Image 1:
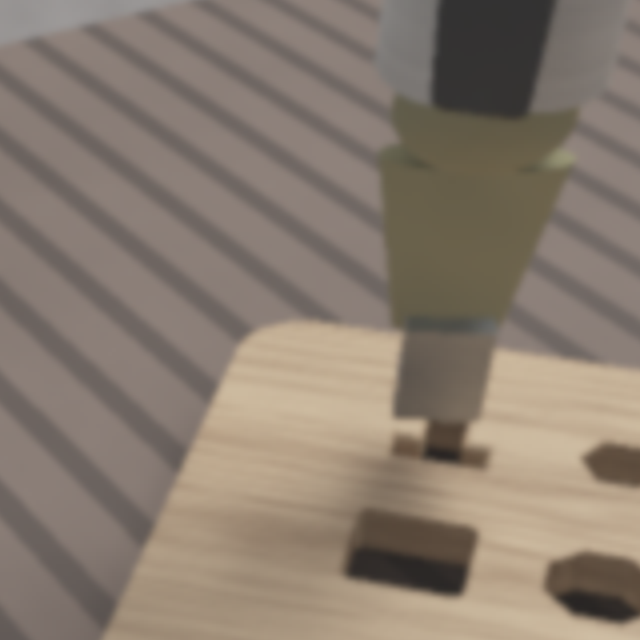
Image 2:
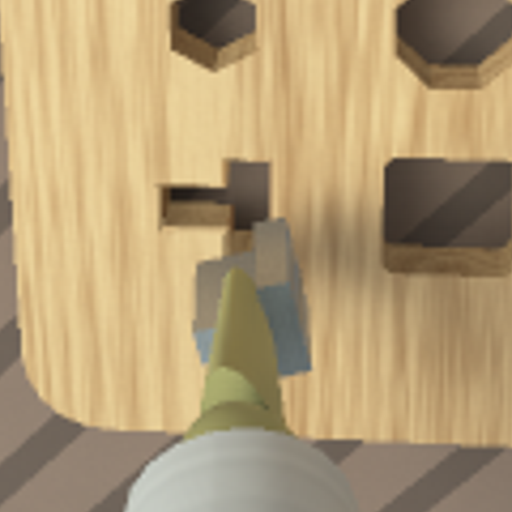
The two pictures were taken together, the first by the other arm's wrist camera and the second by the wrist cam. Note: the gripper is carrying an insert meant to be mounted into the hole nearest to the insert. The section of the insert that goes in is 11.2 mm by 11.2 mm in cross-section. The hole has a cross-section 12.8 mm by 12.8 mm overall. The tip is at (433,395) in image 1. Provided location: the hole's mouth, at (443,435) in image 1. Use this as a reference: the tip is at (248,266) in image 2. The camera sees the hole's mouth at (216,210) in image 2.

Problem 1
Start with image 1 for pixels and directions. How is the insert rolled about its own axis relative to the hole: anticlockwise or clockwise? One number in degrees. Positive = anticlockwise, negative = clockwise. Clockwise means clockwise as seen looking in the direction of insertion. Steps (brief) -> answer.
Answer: Across its tip, its midline runs from (392,394) to (474,397)
Matched to the hole, that would run from (393,388) to (474,402)
So it's rolled about 13° anticlockwise
Final answer: 13
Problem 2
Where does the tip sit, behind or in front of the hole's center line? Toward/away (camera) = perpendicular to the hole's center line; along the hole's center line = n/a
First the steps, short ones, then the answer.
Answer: Image 1: tip at (433,395), hole at (443,435)
Image 2: tip at (248,266), hole at (216,210)
Let g be the gap along the axis, d the offset away from image 1's camera, and s the offset to the right in image 1
s ≈ -2.2 mm
In image 1 it looks 4.9 mm out along the axis: 0.84 g + 0.55 d = 4.9
In image 2 it looks 4.7 mm across the axis (right is positive): -0.97 d - 0.24 s = 4.7
Solving: g = 8.6 mm, d = -4.3 mm
Final answer: In front
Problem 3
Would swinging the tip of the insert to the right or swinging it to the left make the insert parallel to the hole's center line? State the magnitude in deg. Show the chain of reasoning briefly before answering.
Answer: Tip at (433,395)
30 mm back along its center line: (469,193)
If it were straight, that would be at (467,182)
The difference has a component of 3.6 px to the right
At about 8.52 px/mm, that's 3.6 / 8.52 = 0.4 mm
Its rear end leans asin(0.4 / 30) = 1° that way, so its tip points to the left
Final answer: Right, 1°
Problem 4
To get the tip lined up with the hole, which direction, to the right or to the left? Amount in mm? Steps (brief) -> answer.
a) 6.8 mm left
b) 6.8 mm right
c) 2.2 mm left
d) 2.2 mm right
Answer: Tip at (433,395), hole at (443,435)
Gap along the axis ≈ 8.7 mm
Pushed straight in, it lands at (424,450)
Its miss has a component of 16.7 px to the left
Scale that way ≈ 7.54 px/mm
Offset = 16.7 / 7.54 = 2.2 mm
Final answer: d
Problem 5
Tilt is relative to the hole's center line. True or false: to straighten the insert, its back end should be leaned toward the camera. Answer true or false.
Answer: false
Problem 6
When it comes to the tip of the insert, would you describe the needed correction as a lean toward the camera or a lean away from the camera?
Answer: Toward
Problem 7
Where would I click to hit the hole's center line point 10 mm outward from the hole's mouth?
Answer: (454,371)
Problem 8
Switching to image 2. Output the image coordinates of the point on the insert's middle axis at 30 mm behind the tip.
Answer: (249,435)
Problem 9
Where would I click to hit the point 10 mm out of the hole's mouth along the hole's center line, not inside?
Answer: (207,257)
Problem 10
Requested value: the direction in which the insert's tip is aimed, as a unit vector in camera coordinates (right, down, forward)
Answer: [-0.01, -0.33, 0.94]
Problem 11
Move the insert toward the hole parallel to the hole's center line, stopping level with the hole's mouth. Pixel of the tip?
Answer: (254,225)
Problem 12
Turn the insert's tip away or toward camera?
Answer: toward
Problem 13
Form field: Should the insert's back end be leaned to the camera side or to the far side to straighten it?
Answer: The back end should be leaned 2° to the far side.
